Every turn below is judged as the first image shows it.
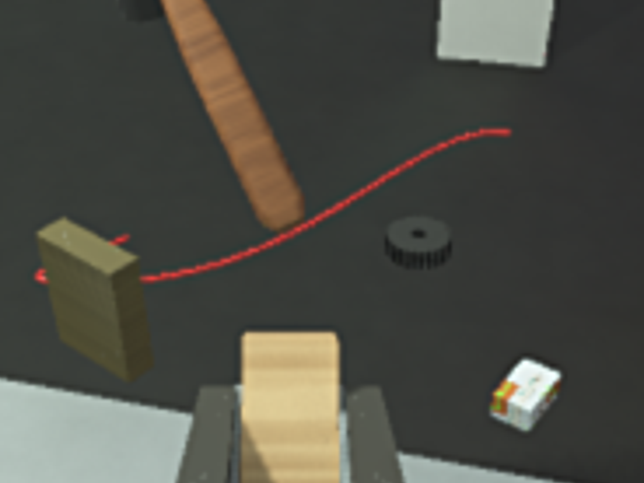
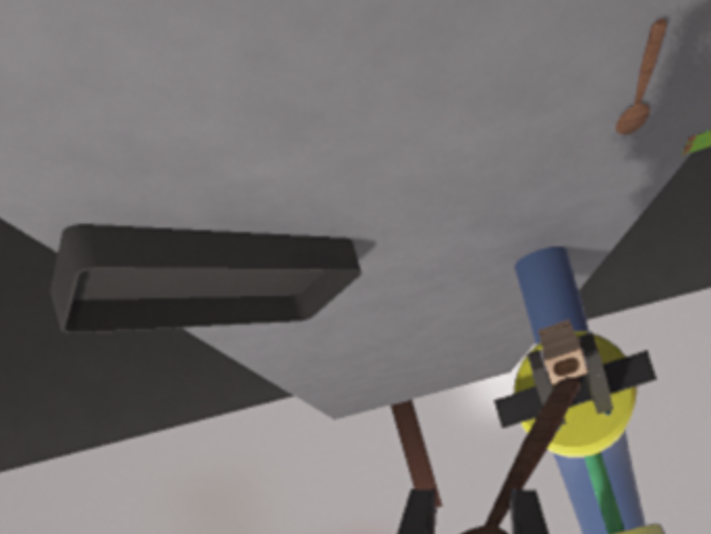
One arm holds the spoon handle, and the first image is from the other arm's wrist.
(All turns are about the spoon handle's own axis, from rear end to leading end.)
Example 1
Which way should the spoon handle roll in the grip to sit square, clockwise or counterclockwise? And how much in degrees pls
Counterclockwise, 18°
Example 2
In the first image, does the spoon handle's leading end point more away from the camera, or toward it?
Toward
